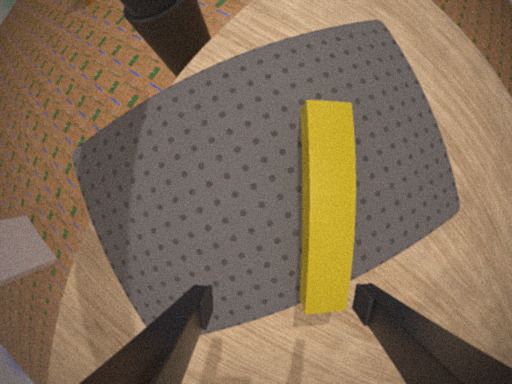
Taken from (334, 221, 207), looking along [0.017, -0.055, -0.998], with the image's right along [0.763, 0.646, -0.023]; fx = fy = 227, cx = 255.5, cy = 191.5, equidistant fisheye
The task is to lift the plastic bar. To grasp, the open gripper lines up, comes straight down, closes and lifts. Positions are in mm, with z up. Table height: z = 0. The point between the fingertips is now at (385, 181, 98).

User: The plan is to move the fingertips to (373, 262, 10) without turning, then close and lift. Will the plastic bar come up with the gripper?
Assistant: Yes.

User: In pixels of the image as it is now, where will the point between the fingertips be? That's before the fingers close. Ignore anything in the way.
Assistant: (325, 173)

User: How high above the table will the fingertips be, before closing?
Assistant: 10 mm

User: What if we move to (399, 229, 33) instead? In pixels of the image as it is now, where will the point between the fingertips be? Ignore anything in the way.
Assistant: (330, 225)

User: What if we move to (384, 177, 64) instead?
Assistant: (276, 278)

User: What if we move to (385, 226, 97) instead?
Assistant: (344, 236)

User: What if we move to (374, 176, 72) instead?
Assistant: (264, 275)
